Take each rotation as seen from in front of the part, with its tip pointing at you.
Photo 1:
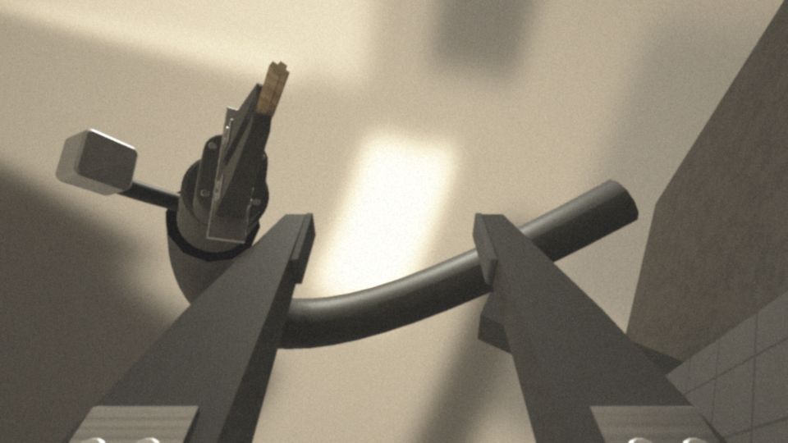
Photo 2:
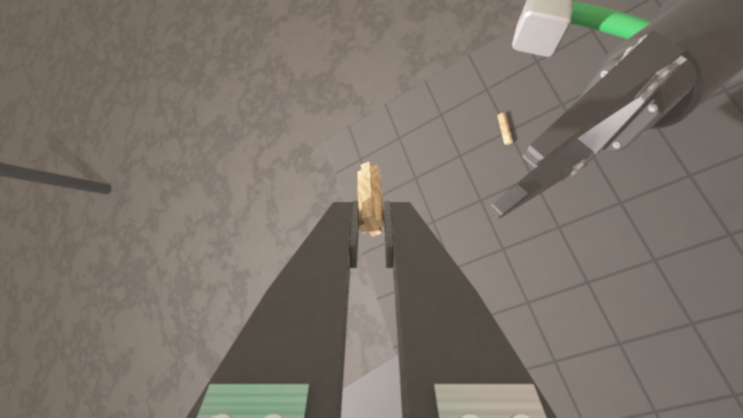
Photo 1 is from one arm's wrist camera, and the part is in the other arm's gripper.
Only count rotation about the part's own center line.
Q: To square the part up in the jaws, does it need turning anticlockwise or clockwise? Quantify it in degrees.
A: 22 degrees anticlockwise
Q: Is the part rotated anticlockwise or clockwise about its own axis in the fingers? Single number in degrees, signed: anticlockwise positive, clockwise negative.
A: -22
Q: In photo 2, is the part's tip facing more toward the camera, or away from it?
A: Away
